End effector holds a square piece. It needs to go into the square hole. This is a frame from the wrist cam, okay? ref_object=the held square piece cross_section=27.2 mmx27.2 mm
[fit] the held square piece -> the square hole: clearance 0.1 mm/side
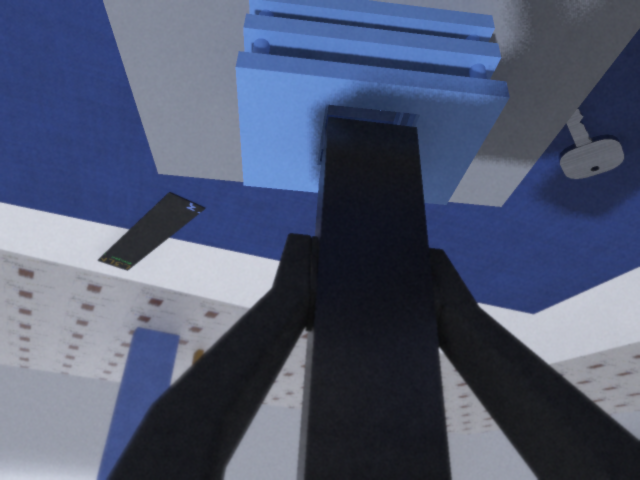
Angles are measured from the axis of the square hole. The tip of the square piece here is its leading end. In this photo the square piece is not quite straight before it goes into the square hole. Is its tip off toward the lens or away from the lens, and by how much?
Away from the lens, 6°
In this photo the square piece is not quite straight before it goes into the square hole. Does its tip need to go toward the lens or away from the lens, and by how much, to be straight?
Toward the lens, 6°
